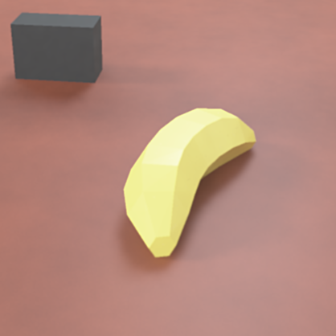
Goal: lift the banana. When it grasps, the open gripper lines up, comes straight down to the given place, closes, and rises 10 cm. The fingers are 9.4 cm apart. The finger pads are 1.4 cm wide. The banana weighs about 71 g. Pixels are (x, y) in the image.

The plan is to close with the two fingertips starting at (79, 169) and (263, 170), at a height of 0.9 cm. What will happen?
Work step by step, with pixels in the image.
Way in: clear.
The fingers overlap it by 2.1 cm from their tips.
Width at the pads: 4.0 cm
Once gripped, the pads press on it about 5° from head-on.
Weight: about 71 g
Center of mass: (183, 163), 0.4 cm horizontally from the middle of where it's gripped
The pads can hold that.
Answer: It's held firmly, and lifts cleanly.
